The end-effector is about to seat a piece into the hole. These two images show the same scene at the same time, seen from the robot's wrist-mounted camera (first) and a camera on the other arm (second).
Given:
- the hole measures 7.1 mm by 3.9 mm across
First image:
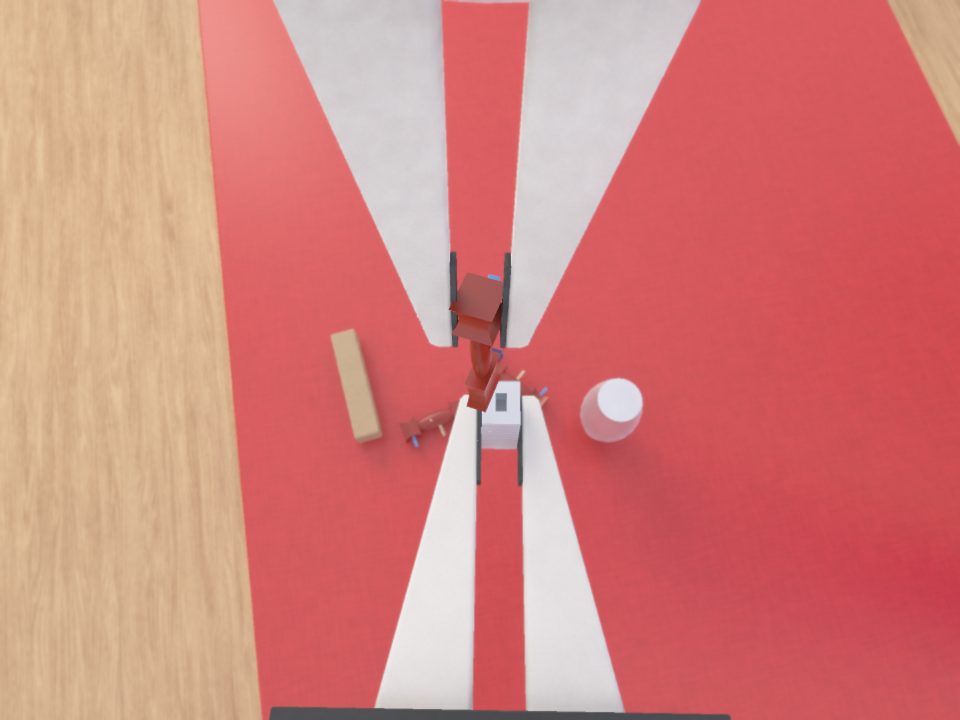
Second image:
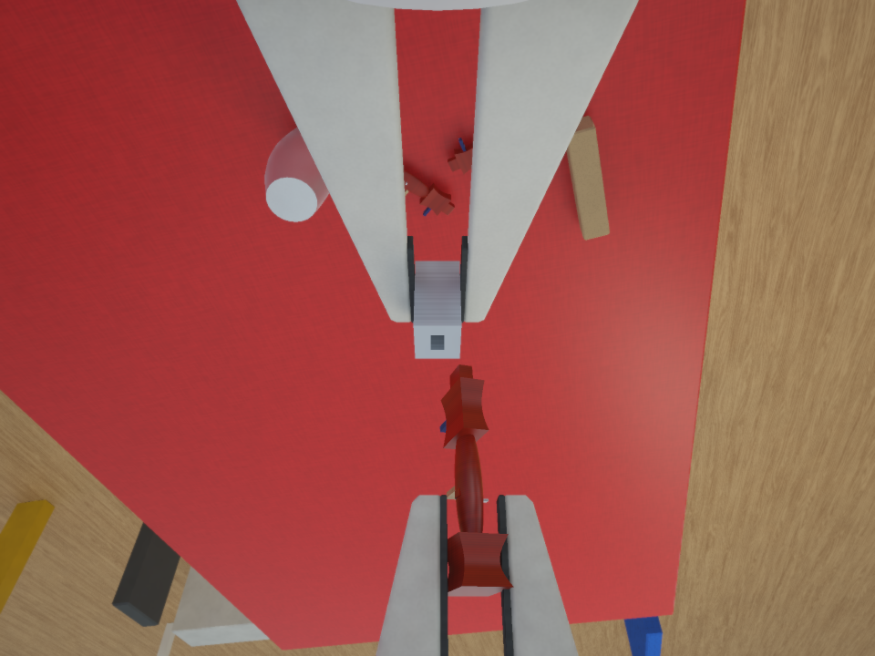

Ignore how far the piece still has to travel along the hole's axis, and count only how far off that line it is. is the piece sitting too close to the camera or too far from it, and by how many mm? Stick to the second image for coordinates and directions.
too close to the camera, 5.2 mm
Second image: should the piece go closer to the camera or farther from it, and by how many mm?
farther from the camera, 5.2 mm
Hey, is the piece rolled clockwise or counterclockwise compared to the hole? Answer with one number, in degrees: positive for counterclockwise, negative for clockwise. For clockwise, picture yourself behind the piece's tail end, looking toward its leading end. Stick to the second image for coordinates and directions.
-19.7
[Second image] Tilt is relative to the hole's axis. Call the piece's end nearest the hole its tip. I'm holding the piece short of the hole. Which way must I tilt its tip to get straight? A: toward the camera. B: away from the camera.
B
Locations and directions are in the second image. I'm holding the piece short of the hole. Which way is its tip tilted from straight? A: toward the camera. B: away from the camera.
A
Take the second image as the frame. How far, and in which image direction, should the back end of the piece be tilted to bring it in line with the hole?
2.2° to the left
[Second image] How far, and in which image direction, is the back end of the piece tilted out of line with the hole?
2.2° to the right
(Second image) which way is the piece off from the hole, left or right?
right
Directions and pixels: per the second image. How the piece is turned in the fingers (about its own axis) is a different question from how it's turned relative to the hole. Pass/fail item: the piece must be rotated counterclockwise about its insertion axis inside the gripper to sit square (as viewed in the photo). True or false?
True
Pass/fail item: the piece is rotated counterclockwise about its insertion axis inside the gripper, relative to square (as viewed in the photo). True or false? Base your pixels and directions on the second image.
False
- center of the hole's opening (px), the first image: [501, 402]
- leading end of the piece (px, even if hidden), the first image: [484, 400]
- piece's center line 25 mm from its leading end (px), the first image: [482, 358]
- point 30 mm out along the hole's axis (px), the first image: [505, 361]
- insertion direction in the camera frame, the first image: [-0.01, 0.48, 0.88]
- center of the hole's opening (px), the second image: [437, 342]
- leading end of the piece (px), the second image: [460, 370]
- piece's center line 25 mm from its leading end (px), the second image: [466, 462]
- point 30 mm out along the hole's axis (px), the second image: [437, 439]
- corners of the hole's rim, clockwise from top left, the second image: [430, 335], [444, 335], [444, 349], [430, 349]
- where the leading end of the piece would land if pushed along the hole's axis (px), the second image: [459, 331]
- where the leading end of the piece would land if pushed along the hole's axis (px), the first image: [483, 415]
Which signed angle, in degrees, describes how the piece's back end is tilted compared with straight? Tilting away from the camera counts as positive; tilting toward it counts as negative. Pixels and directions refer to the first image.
+4.7°
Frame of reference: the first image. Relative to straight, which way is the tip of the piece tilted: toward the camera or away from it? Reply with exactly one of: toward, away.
toward
